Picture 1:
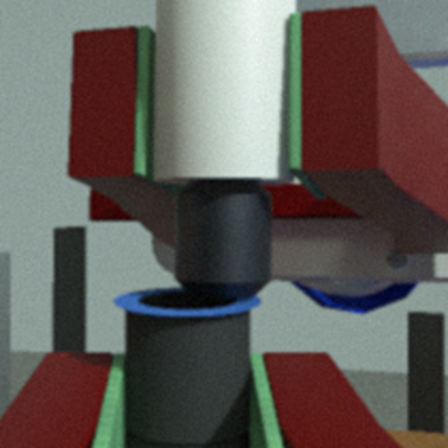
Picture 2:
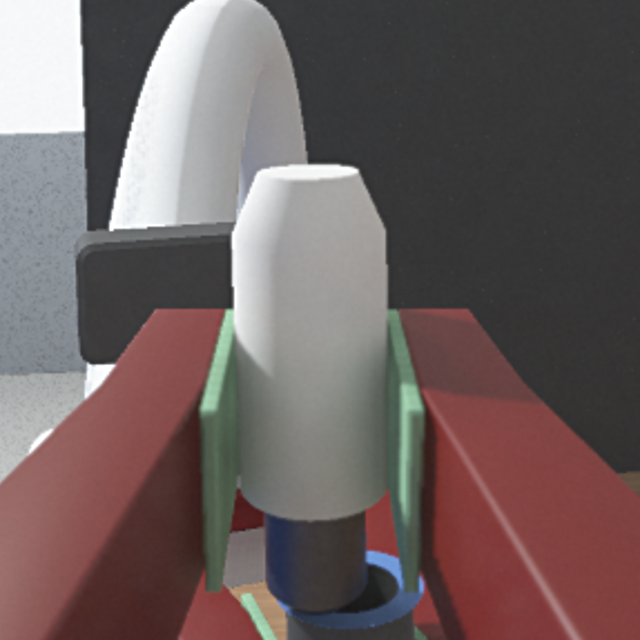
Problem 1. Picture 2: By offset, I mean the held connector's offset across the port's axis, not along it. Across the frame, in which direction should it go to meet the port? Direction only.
right
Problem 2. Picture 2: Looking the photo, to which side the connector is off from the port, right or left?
Left
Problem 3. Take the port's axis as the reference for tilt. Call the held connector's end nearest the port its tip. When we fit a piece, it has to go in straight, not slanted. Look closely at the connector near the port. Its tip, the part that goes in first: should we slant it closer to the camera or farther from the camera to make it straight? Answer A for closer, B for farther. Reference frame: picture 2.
A
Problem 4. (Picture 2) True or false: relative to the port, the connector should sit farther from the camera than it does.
True
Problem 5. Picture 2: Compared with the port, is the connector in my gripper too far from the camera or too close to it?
It's too close to the camera.
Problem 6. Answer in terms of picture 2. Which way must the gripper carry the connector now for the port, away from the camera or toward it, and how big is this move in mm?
Away from the camera, 2 mm.
